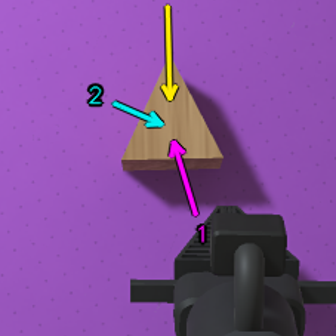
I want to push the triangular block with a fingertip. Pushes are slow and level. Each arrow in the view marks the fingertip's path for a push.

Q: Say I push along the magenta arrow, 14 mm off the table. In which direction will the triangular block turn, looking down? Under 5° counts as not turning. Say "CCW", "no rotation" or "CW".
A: no rotation
